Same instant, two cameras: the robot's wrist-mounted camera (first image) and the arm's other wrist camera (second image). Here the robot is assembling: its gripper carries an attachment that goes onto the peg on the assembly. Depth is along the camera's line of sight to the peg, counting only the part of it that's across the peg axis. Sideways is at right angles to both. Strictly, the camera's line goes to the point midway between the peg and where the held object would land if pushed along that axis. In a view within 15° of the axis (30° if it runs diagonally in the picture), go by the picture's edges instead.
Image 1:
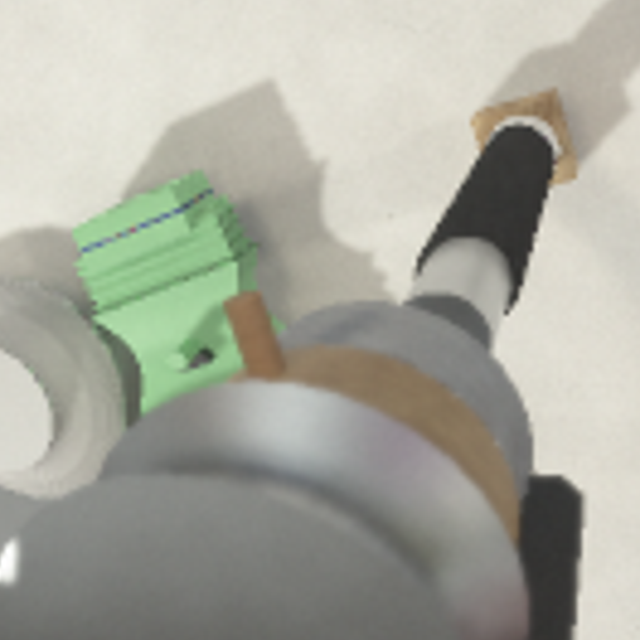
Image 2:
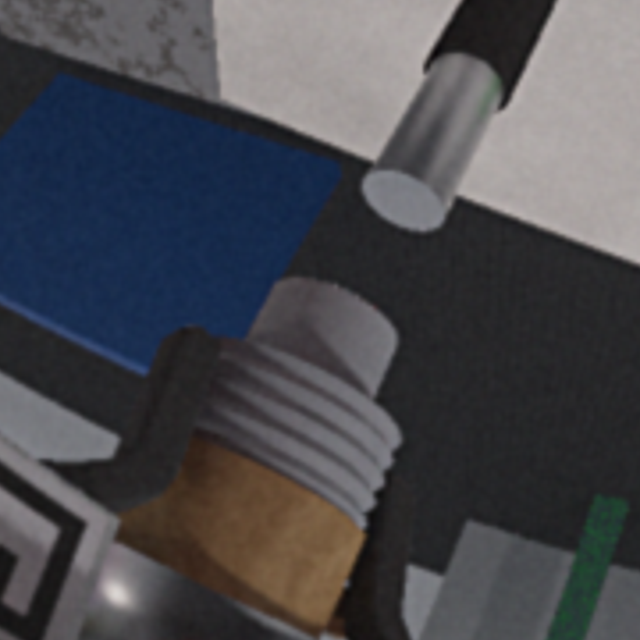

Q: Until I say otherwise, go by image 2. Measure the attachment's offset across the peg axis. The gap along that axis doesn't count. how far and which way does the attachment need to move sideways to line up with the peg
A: 1 mm right
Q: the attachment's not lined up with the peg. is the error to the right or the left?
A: to the left
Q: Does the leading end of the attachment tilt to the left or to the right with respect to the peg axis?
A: left
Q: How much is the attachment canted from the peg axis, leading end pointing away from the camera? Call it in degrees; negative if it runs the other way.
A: -1.4
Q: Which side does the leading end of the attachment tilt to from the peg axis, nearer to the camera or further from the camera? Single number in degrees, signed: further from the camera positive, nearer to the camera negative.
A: -1.4
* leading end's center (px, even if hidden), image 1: (413, 391)
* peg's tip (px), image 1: (441, 341)
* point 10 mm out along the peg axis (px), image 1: (426, 374)
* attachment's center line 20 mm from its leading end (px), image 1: (360, 482)
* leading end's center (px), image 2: (335, 315)
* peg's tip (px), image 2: (403, 201)
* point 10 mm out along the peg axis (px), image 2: (371, 259)
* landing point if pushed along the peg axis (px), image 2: (395, 204)
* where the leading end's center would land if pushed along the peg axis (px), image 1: (441, 327)
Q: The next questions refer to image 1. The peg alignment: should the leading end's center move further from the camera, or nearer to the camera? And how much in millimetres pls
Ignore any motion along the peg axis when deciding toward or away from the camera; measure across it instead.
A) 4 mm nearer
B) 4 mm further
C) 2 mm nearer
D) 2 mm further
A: D
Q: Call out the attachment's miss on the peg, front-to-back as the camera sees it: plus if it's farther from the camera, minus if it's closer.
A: -2 mm
